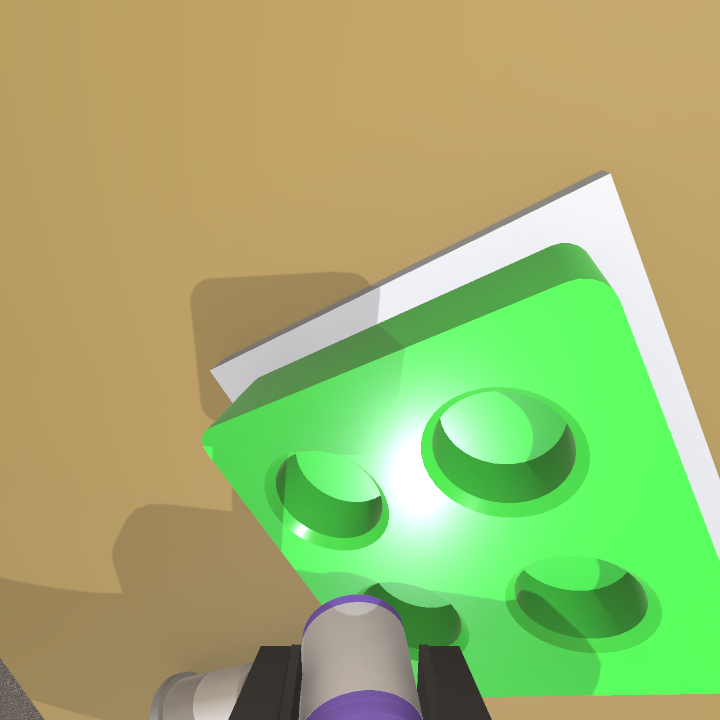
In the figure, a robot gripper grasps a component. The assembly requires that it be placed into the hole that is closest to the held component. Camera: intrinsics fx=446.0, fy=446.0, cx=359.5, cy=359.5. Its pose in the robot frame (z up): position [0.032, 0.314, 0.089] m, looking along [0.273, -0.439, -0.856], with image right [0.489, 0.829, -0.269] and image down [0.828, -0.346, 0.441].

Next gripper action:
Tilt the component's rear end 19° to the left and 14° further from the camera, pivoting on its leading end. Shift the component 11.1 mm to the right and 4.8 mm further from the camera. Then push it straight in.
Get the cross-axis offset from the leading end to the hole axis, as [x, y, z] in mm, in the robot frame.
[10.6, 5.9, 0.0]
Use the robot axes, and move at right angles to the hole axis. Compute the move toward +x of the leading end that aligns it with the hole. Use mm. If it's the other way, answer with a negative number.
+10.6
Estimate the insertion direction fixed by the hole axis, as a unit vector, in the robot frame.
[0.00, 0.00, -1.00]
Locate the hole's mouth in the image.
(408, 623)
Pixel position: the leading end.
(352, 627)
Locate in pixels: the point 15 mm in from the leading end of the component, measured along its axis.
(358, 701)
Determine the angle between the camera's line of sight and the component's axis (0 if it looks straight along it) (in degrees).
47°
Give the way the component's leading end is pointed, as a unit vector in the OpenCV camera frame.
[-0.09, -0.28, 0.96]
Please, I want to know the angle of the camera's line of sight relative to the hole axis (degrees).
58°
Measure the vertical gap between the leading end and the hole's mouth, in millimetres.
7.6 mm
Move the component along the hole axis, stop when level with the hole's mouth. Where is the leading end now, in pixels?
(362, 593)
